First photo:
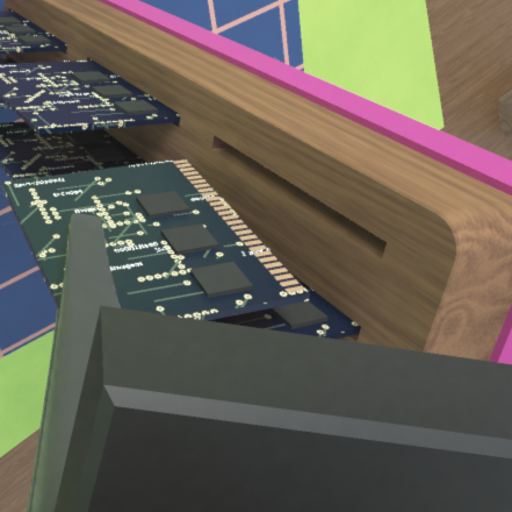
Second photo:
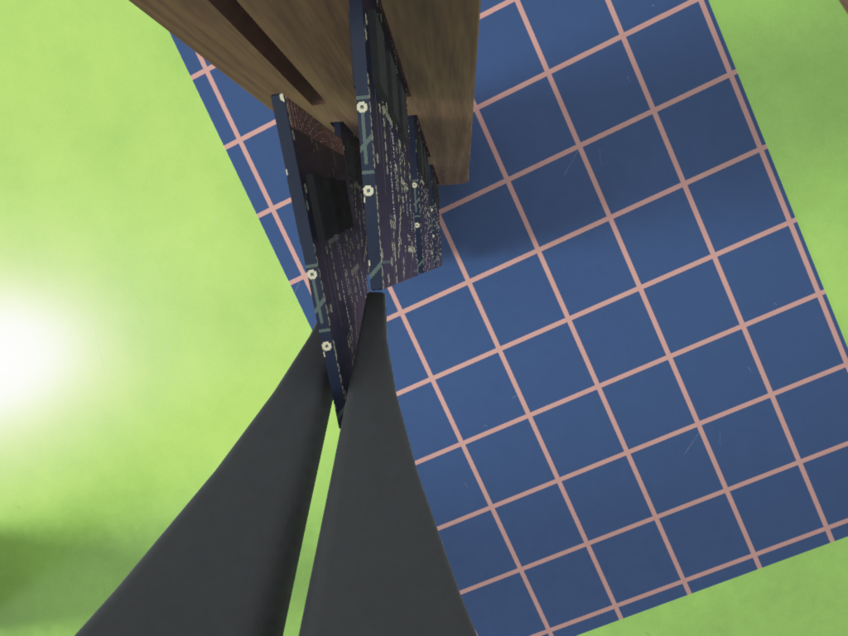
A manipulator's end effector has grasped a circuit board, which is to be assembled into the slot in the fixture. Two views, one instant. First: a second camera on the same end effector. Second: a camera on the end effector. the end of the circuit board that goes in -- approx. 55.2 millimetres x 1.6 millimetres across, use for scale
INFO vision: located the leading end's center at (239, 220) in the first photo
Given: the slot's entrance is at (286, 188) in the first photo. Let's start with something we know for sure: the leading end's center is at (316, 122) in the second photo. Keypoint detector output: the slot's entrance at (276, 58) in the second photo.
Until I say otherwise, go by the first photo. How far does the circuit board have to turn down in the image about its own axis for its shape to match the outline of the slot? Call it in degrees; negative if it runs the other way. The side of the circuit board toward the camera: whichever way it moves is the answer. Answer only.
-4
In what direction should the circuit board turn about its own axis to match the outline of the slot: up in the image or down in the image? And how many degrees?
4° up
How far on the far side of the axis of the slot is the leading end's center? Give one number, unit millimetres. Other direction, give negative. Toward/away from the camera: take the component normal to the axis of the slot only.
3.0
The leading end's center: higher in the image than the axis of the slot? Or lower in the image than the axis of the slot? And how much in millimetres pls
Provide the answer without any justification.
5.2 mm lower
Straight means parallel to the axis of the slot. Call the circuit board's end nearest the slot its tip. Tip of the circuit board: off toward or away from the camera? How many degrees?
Toward, 9°
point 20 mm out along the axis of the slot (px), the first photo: (210, 199)
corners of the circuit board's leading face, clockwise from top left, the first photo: (187, 159), (308, 291), (307, 298), (187, 165)
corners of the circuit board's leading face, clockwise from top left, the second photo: (271, 95), (284, 93), (341, 137), (334, 138)
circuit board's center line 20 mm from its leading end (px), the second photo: (337, 235)
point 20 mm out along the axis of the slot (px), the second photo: (287, 175)
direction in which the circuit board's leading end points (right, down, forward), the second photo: [-0.15, -0.96, -0.22]
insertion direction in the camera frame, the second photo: [-0.07, -0.99, -0.11]
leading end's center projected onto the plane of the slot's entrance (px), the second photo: (310, 55)
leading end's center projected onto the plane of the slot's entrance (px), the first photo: (281, 213)
